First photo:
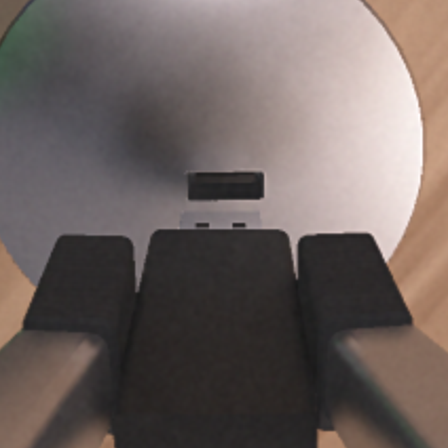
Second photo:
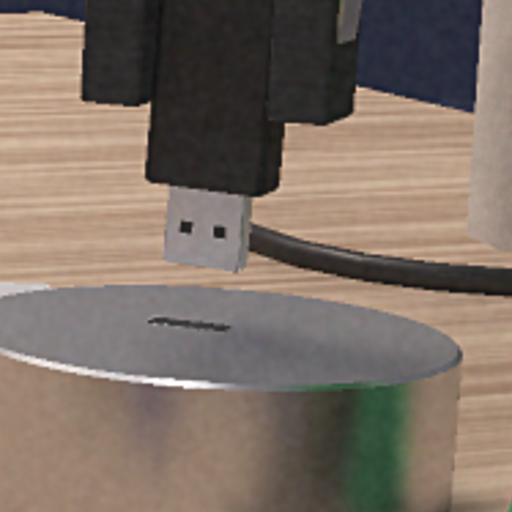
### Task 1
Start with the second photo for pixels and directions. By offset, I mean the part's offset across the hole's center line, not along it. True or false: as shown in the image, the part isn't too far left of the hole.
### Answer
True
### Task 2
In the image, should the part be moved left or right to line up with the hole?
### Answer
Left
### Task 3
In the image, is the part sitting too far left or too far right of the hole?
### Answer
Right
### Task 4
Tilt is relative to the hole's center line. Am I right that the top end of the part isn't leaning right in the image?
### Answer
No
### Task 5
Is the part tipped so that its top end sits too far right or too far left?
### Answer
right
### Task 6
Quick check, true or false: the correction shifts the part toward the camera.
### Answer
True
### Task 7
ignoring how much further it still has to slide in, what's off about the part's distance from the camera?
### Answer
it's too far
